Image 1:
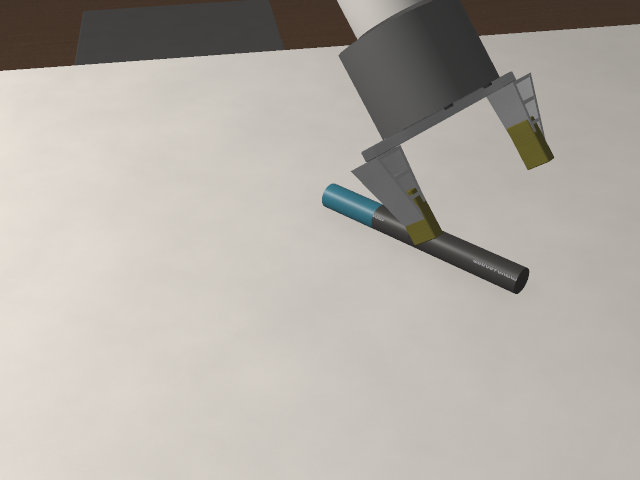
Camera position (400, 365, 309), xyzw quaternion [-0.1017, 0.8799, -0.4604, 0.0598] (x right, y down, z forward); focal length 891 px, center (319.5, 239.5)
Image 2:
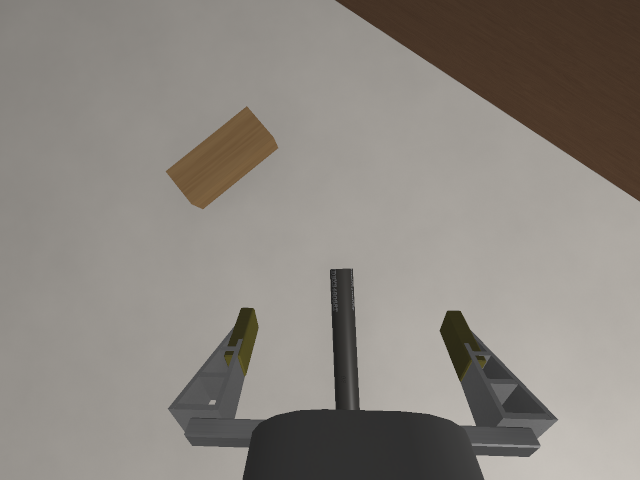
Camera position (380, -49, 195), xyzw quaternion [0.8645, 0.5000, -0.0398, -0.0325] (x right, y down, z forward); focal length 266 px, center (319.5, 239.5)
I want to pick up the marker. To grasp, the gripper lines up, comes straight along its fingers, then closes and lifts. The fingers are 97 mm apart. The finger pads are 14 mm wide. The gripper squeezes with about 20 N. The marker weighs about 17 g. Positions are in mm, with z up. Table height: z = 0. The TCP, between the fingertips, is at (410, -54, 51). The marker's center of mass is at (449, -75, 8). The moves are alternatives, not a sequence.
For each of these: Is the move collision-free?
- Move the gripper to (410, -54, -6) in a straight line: No.
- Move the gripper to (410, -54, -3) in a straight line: No.
